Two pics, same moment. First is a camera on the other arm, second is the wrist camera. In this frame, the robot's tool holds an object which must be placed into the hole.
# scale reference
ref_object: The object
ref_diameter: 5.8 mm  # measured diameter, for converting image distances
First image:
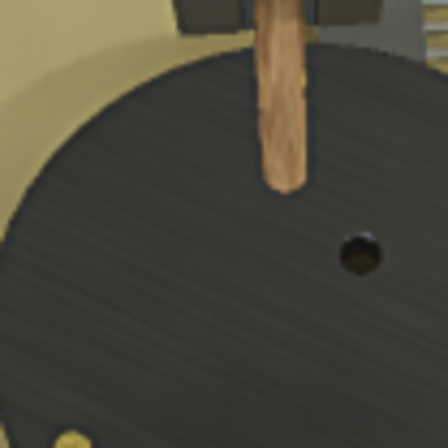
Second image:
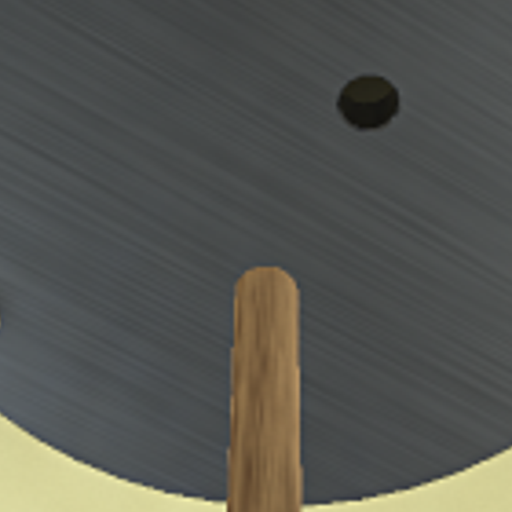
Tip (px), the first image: (285, 172)
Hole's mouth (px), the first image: (360, 254)
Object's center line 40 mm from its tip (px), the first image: (277, 10)
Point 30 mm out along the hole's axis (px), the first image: (362, 158)
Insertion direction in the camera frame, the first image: [-0.04, 0.37, 0.93]
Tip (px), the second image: (266, 292)
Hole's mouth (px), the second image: (368, 103)
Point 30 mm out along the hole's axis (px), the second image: (383, 248)
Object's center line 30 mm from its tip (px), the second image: (264, 499)
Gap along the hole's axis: 0.0331 m
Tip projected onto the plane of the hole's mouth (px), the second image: (267, 127)
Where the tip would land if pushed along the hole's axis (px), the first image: (290, 277)
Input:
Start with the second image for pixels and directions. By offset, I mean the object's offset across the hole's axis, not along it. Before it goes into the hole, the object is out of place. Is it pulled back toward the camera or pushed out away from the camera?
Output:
Pushed out
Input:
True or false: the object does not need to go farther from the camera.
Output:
True
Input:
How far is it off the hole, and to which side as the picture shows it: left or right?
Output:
11.0 mm to the left
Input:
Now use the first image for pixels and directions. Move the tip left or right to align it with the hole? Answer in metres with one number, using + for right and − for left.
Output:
+0.0106
